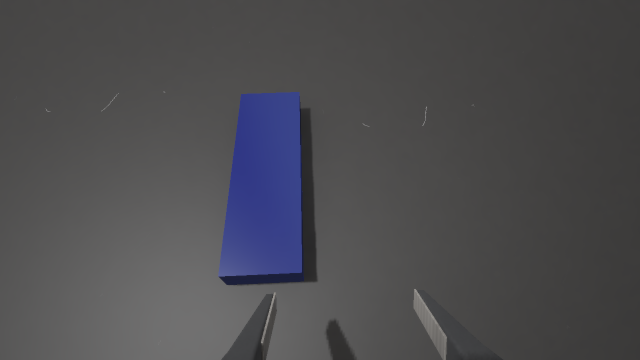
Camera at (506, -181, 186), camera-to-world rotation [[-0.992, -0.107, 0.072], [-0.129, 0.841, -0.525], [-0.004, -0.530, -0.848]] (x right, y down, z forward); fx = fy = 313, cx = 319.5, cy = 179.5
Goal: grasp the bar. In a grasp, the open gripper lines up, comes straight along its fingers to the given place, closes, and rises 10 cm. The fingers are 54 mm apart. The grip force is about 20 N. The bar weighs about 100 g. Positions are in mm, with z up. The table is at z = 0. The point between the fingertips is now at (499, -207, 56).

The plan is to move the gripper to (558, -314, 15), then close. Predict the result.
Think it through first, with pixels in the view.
Open fingertips: (232, 141) and (310, 139)
Their height above the table: 15 mm
Way in: clear.
The fingers overlap it by 8 mm from their tips.
Width at the pads: 44 mm
Once gripped, the pads press on it head-on.
Weight: about 100 g
Center of mass: (268, 175)
The pads can hold that.
Answer: It's held firmly, and lifts cleanly.

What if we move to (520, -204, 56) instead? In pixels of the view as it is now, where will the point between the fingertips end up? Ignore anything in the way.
(292, 300)

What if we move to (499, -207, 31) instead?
(341, 311)
